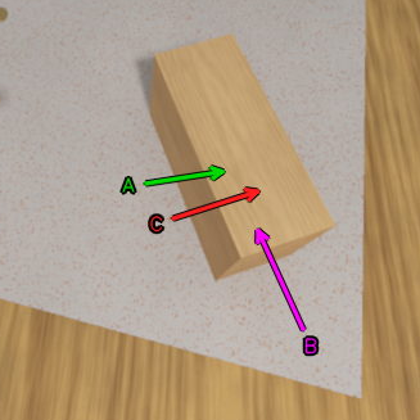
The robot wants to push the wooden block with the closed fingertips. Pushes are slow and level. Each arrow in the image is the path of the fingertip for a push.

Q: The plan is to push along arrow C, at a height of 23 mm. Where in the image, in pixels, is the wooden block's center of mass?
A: (223, 158)

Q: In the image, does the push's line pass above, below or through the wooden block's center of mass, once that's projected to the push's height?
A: Below it

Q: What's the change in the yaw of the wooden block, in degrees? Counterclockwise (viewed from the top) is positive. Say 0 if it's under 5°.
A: 33
